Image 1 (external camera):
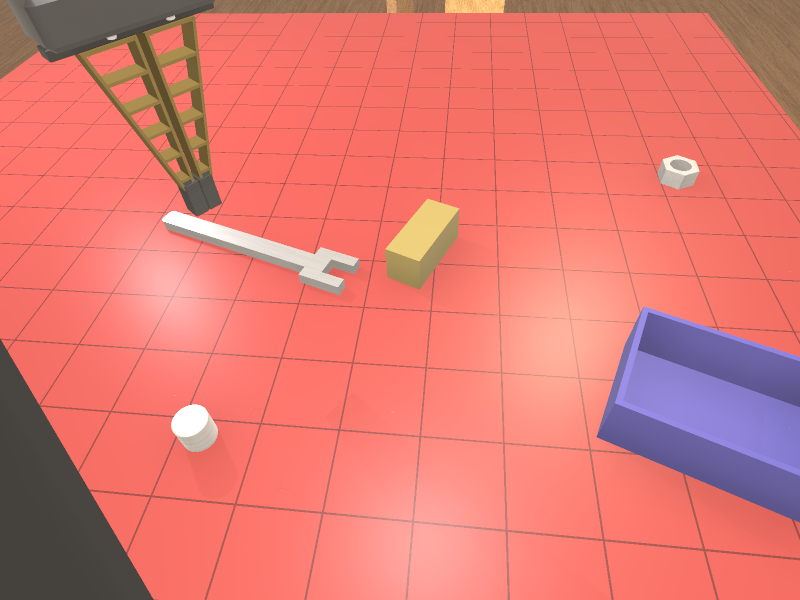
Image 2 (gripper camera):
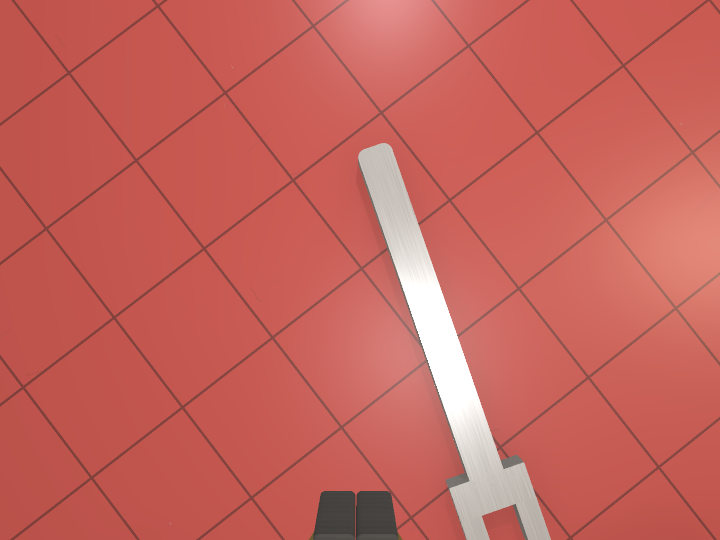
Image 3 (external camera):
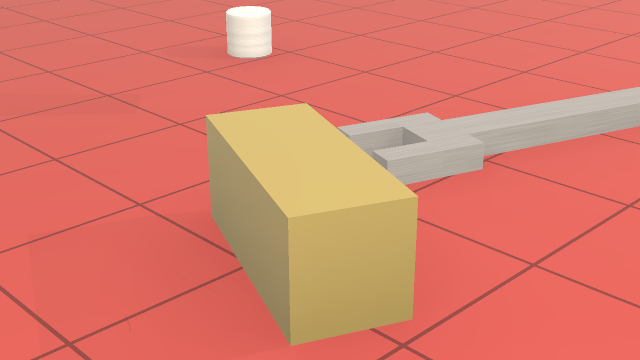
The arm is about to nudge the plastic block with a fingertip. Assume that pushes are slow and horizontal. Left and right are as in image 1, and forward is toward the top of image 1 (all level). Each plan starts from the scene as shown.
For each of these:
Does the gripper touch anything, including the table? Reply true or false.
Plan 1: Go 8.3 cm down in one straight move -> false
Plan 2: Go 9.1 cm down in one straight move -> false
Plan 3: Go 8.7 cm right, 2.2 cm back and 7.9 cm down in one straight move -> false
